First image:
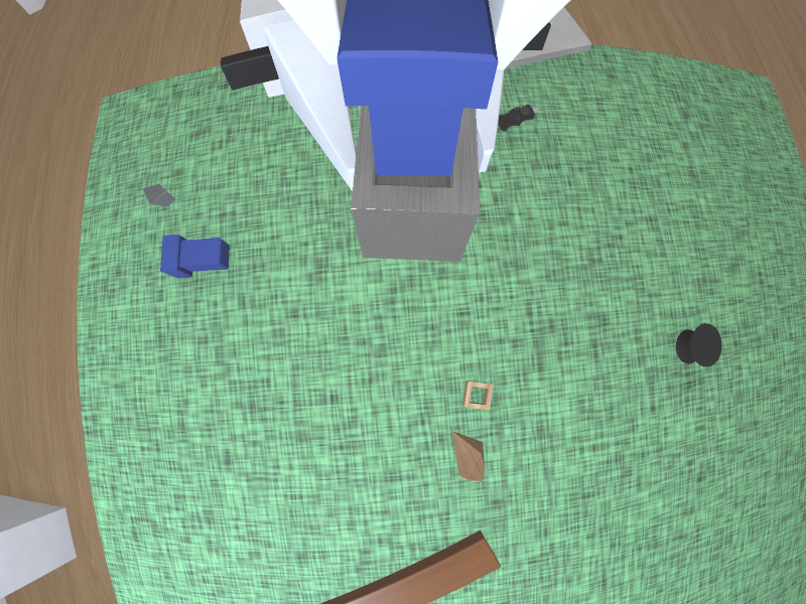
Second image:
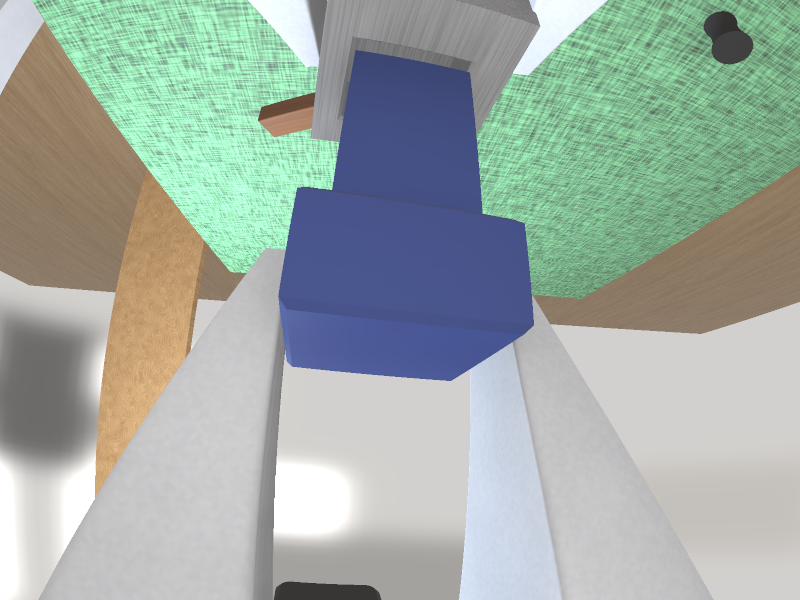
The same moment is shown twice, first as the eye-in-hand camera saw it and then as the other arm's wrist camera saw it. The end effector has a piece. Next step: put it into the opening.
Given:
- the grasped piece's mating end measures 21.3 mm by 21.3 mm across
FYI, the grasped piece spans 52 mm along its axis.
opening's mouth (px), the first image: [413, 152]
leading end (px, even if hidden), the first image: [414, 147]
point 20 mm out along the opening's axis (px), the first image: [415, 112]
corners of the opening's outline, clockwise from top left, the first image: [379, 121], [450, 124], [450, 185], [374, 182]
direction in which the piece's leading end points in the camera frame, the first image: [0.01, 0.25, 0.97]
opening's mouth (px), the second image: [401, 91]
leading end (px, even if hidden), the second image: [401, 96]
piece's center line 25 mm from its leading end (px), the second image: [396, 195]
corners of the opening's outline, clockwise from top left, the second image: [356, 40], [471, 64], [437, 134], [340, 118]
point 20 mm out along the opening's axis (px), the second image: [397, 167]
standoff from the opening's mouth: 2.1 mm
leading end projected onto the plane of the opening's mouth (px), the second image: [402, 90]
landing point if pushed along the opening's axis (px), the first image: [413, 151]

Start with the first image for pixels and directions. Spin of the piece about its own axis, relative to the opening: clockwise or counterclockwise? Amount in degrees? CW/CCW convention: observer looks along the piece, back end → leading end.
1° counterclockwise

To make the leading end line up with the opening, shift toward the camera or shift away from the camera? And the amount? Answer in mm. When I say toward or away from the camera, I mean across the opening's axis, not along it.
0.4 mm toward

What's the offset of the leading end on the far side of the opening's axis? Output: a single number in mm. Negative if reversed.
0.4

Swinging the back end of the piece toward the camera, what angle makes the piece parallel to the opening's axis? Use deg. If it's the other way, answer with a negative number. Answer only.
2

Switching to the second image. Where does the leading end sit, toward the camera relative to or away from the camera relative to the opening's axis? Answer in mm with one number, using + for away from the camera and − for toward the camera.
-0.4

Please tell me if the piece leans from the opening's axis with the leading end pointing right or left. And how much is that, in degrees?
0°
